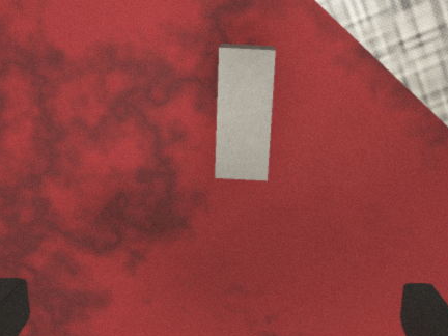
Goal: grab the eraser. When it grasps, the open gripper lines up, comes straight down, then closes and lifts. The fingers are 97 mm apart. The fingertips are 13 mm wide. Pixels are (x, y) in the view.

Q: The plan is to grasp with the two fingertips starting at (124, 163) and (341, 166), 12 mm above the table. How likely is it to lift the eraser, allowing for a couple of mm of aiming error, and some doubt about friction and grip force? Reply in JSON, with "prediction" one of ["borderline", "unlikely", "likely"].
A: {"prediction": "borderline"}
